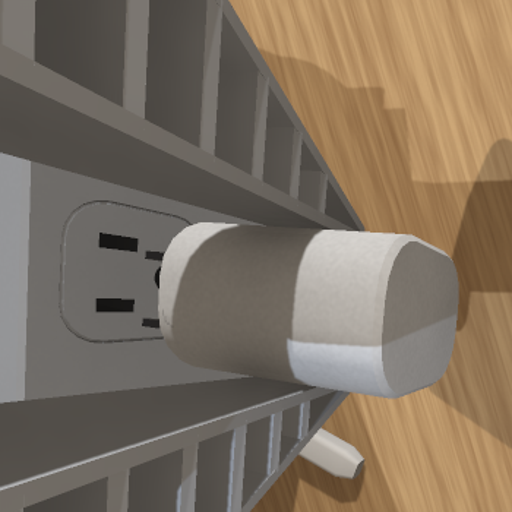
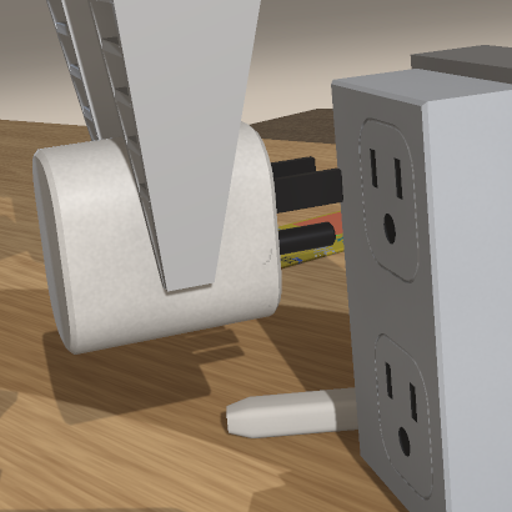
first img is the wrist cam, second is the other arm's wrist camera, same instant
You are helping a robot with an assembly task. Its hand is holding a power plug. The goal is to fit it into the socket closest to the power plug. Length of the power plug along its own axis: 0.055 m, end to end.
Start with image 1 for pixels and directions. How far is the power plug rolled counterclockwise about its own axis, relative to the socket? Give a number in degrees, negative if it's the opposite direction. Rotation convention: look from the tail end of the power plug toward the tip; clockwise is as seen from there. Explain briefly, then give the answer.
Across its tip, its midline runs from (179, 326) to (182, 257)
Matched to the socket, that would run from (180, 326) to (181, 257)
So it's rolled about 2° clockwise
Answer: -2

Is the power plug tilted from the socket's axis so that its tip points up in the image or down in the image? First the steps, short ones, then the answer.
Tip at (180, 291)
50 mm back along its center line: (404, 316)
If it were straight, that would be at (401, 337)
The difference has a component of 20.9 px up in the image
At about 5.6 px/mm, that's 20.9 / 5.6 = 3.7 mm
Its tail end leans asin(3.7 / 50) = 4° that way, so its tip points down in the image
Answer: Down

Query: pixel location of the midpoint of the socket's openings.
(141, 276)

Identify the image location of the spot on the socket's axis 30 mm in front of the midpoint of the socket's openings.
(259, 299)

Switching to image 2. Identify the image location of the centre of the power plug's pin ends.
(329, 204)

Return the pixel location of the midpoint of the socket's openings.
(387, 199)

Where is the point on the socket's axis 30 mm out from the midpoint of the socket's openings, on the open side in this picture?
(237, 222)

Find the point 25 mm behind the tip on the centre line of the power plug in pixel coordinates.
(206, 225)

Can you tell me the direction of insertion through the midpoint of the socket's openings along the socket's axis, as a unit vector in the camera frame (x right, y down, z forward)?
[0.97, -0.15, 0.17]

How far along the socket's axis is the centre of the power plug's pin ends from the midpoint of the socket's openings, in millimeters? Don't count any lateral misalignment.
11.2 mm

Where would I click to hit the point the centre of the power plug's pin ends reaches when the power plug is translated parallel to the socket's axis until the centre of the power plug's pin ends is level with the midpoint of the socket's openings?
(384, 195)

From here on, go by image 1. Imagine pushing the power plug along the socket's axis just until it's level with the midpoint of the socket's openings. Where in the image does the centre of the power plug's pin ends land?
(139, 283)
